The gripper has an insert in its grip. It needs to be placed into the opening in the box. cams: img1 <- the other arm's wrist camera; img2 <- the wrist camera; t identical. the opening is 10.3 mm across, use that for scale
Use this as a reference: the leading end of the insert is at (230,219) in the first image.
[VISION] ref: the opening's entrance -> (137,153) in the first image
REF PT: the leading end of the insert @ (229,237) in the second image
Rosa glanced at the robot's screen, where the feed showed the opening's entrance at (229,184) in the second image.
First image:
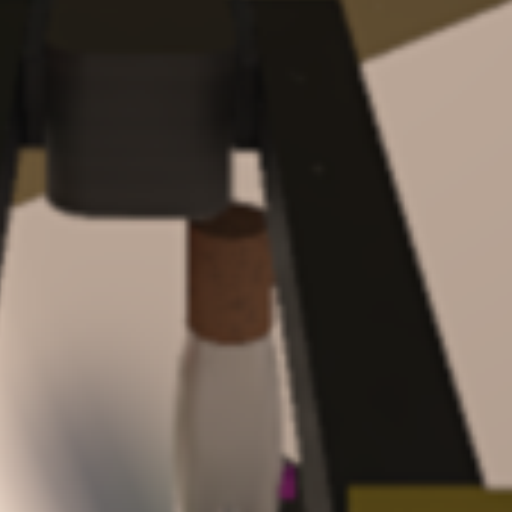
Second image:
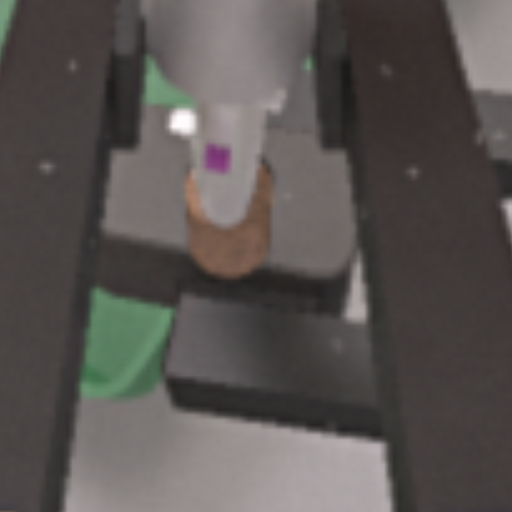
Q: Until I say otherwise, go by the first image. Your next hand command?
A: Move the insert 9.5 mm left and 1.2 mm away from the camera. Then guide it straight in.
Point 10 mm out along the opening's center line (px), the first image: (136,247)
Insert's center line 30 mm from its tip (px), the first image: (226,490)
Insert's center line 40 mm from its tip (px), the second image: (229,38)
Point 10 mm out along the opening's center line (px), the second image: (232,141)
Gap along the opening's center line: 6.2 mm
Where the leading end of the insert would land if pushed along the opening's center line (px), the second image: (227,263)
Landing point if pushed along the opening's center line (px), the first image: (231,161)
